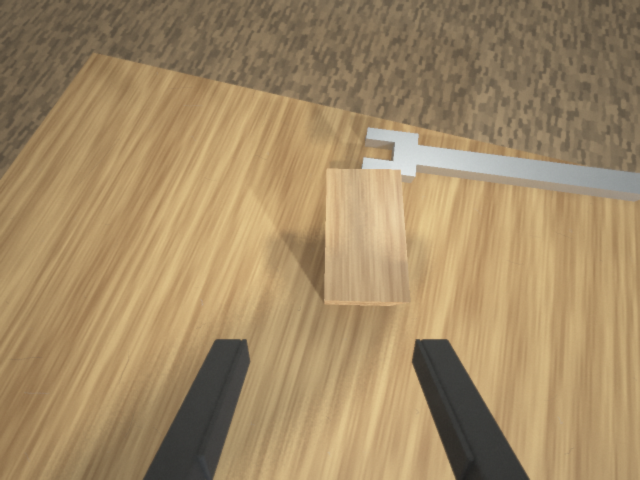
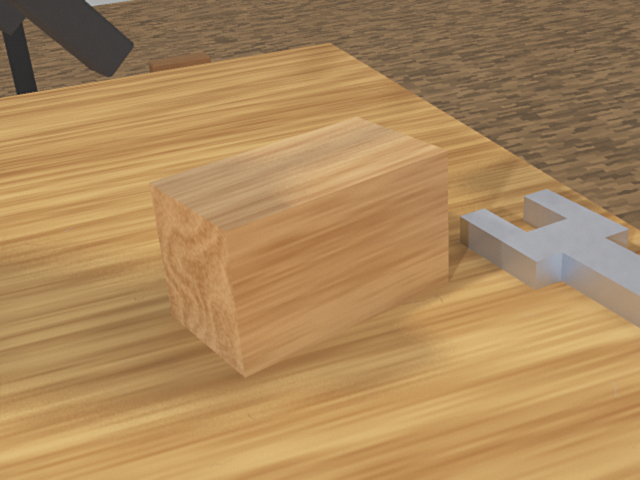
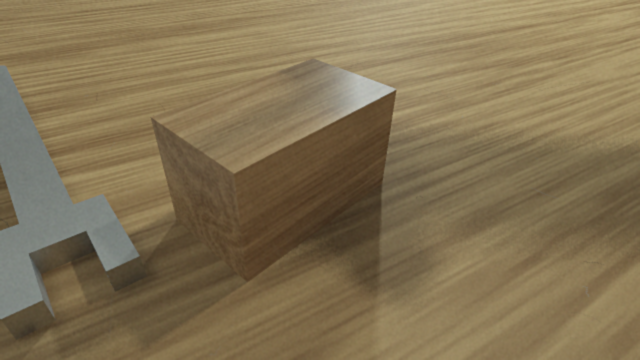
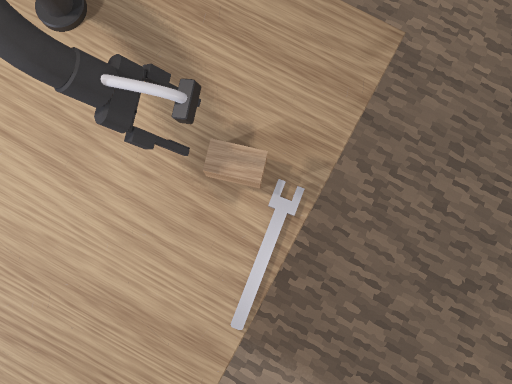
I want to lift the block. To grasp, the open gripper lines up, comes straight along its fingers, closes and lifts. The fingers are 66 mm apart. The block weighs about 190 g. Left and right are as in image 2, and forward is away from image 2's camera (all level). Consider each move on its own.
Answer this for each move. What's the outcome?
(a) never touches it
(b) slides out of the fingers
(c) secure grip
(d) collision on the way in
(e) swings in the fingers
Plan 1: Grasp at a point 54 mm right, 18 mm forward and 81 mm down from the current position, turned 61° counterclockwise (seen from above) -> d
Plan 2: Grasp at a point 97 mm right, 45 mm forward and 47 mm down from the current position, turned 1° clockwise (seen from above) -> a
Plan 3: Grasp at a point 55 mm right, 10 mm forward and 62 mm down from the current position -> c
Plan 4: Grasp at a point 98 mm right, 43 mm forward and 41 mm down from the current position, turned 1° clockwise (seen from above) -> a
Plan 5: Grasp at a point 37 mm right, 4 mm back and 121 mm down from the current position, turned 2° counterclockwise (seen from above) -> d
